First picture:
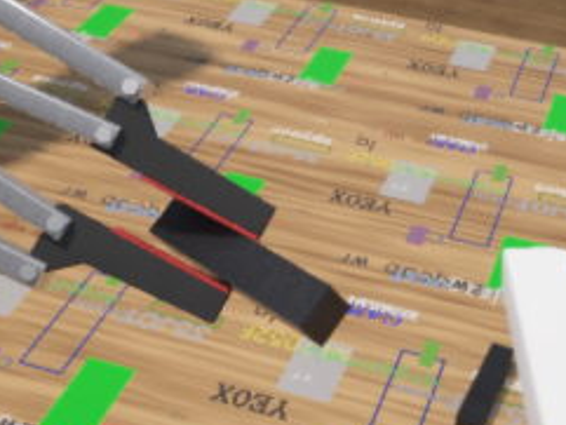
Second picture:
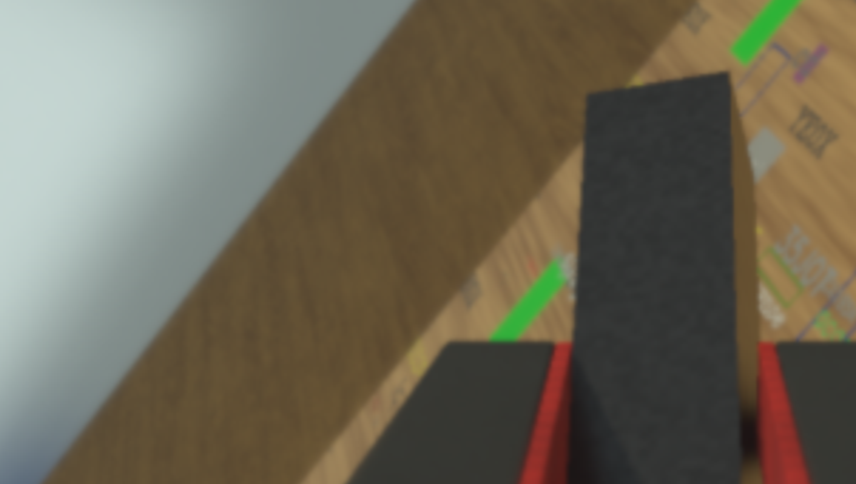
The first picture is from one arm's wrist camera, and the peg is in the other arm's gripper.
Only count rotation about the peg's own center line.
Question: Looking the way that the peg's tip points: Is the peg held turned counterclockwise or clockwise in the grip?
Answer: counterclockwise
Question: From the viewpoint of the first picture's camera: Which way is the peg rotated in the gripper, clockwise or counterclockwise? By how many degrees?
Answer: clockwise, 12°
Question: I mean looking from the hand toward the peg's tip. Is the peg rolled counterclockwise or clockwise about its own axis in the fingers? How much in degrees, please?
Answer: counterclockwise, 12°
